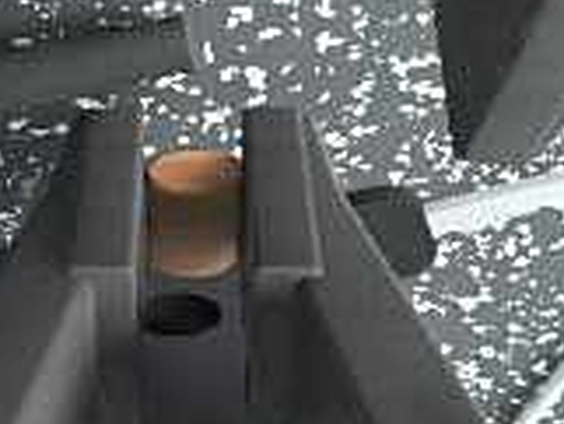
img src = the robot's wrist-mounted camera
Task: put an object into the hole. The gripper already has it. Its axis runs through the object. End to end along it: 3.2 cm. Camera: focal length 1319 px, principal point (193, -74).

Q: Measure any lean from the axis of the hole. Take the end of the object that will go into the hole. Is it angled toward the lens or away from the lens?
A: Away from the lens
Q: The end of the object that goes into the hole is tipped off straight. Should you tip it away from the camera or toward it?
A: toward
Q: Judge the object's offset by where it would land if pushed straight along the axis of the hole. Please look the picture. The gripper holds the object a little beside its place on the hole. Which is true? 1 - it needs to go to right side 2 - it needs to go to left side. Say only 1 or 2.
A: 2
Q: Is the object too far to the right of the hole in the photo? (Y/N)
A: Y
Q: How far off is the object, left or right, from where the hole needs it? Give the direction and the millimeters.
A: 2.0 mm right
